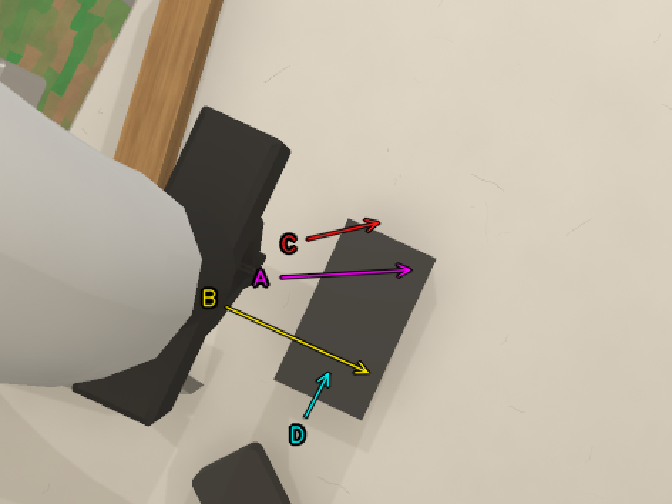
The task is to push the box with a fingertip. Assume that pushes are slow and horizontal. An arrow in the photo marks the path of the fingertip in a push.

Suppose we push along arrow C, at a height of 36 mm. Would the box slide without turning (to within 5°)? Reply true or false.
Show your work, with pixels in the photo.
The push goes from [307, 239] to [377, 222].
In the photo, it goes mostly right.
The center of mass is at [357, 315].
The push's line passes above the center of mass.
Pushing right, above the center of mass, turns it clockwise.
Answer: false
